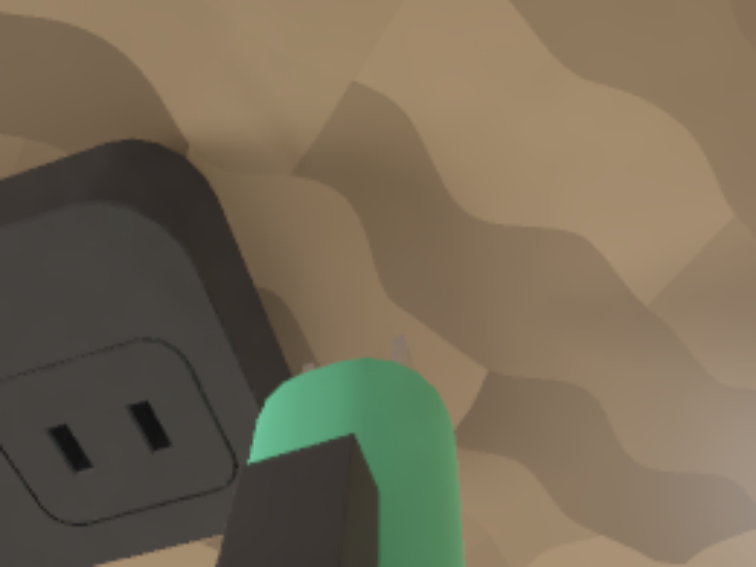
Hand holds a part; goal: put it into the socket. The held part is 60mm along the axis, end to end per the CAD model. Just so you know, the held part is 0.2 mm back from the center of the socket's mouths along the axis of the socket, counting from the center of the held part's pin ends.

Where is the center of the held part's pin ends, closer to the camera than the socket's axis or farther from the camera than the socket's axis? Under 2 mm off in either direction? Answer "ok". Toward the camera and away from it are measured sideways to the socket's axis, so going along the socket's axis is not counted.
Closer

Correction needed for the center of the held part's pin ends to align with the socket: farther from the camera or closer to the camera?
Farther

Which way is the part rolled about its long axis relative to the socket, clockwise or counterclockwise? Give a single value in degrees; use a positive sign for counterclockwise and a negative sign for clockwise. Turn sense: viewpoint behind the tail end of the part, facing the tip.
2

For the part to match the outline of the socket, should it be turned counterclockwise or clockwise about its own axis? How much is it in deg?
Clockwise, 2°
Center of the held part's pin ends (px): [361, 369]
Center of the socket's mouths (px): [110, 439]
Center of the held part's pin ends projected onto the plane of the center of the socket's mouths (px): [361, 368]
